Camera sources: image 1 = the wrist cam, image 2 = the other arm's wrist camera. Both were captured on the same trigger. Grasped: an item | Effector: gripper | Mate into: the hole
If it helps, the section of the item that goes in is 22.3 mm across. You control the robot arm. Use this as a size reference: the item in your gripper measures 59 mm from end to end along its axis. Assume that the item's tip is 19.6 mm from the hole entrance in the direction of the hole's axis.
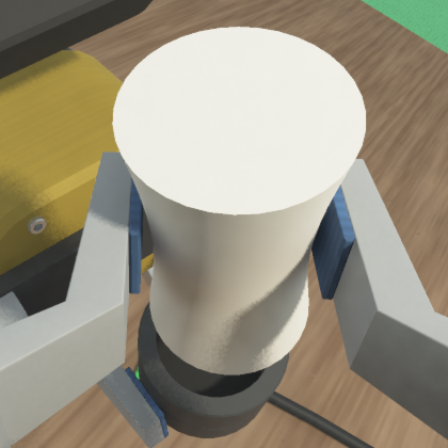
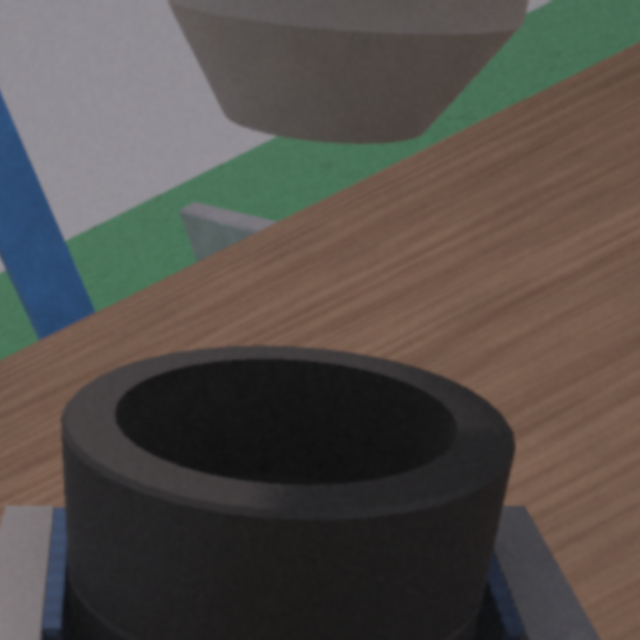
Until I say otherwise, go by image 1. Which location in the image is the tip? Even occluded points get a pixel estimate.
(226, 322)
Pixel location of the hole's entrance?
(213, 338)
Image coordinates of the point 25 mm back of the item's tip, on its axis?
(229, 258)
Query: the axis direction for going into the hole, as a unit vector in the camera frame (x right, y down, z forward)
[-0.01, 0.51, 0.86]
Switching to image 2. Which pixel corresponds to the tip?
(323, 119)
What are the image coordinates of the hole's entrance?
(282, 412)
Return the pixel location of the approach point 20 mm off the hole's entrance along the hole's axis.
(306, 118)
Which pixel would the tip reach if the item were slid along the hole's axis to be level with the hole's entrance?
(298, 398)
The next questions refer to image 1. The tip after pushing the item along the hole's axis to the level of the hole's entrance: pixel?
(216, 353)
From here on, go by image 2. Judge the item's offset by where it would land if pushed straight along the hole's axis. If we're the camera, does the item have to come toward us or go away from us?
toward us
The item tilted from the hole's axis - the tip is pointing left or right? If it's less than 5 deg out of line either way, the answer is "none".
none
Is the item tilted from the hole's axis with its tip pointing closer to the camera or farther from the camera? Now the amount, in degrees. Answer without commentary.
5 deg farther
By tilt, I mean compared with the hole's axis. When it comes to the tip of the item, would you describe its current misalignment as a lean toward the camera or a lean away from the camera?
Away
